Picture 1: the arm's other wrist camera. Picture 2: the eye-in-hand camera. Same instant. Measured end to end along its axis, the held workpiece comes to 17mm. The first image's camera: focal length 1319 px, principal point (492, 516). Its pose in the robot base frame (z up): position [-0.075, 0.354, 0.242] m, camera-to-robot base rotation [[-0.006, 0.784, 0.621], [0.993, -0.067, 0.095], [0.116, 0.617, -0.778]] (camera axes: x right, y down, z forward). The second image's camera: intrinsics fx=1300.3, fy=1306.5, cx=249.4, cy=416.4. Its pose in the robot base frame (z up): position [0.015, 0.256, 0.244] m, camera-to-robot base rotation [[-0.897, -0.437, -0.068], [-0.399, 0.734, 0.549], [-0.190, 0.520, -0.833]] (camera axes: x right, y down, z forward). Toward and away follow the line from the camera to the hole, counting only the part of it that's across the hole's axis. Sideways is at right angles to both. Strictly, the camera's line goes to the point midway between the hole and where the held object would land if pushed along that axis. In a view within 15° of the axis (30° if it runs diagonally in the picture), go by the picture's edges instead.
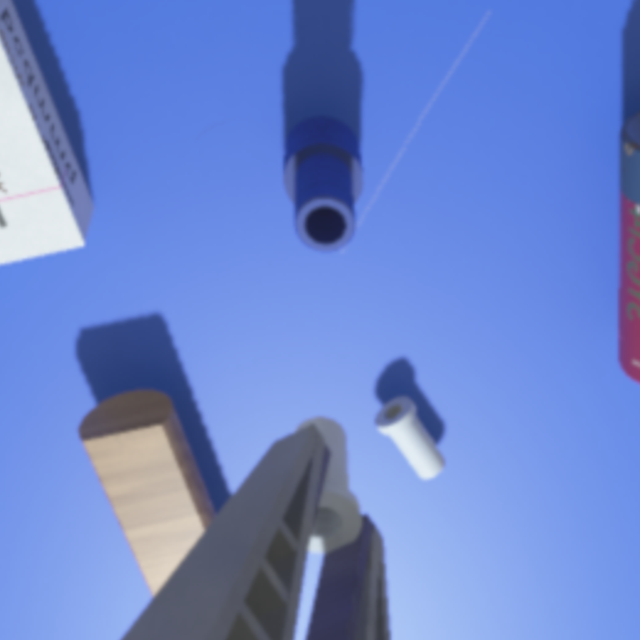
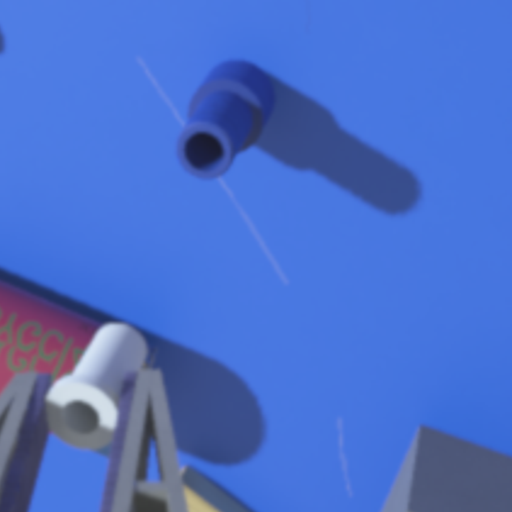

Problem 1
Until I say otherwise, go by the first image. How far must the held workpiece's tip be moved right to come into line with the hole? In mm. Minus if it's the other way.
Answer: 1.8

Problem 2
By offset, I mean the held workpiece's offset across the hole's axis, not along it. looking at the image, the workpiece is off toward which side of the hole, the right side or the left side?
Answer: the left side
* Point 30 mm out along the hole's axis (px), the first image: (328, 311)
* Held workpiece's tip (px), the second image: (120, 347)
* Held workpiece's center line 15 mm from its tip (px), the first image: (321, 510)

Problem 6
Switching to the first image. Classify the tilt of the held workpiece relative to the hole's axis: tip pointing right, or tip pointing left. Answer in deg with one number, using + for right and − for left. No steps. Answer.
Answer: 0
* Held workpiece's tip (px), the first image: (319, 438)
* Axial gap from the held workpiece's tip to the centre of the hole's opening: 70.6 mm

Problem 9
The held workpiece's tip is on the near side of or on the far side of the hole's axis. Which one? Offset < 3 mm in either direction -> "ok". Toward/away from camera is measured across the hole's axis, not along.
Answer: Near side

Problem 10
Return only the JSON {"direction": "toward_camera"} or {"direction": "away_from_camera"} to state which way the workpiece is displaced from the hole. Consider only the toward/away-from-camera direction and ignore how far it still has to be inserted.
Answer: {"direction": "toward_camera"}
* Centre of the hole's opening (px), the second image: (204, 151)
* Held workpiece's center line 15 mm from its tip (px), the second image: (86, 406)
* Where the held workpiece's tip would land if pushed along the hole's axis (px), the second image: (230, 155)
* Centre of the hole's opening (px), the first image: (325, 225)

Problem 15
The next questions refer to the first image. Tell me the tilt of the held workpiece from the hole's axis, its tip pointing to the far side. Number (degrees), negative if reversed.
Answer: 0
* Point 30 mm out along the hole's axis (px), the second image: (162, 219)
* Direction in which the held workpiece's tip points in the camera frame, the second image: [0.19, -0.52, 0.83]
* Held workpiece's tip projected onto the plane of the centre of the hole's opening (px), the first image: (314, 201)
